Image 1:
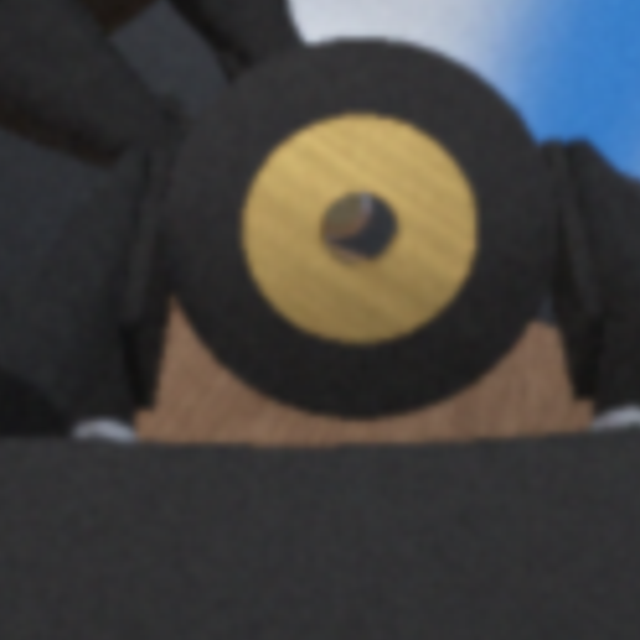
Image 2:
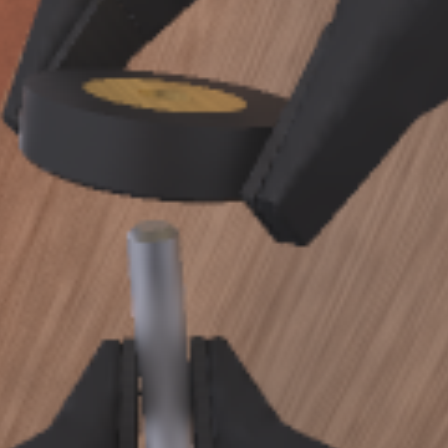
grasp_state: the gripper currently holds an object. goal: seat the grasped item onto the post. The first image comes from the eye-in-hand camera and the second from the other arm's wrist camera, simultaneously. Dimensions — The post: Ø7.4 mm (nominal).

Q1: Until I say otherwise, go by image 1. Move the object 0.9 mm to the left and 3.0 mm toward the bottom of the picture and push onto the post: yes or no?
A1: No. That move goes the wrong way. Swing the object's rear end 9.1° to the right and 6.0° toward the top of the picture, pivoting on its leading end. Move the object 0.9 mm to the left and 3.0 mm toward the top of the picture. Then push it straight on.
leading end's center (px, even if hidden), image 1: [360, 225]
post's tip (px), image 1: [340, 203]
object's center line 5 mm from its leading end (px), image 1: [360, 227]
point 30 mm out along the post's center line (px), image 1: [388, 176]
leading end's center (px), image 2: [157, 161]
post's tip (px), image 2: [152, 225]
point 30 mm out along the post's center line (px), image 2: [134, 8]
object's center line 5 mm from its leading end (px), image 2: [161, 126]
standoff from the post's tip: 8.4 mm
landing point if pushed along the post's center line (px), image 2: [161, 218]
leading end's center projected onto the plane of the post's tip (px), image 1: [348, 230]
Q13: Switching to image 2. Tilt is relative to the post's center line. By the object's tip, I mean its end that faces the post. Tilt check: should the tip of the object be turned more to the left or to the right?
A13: right
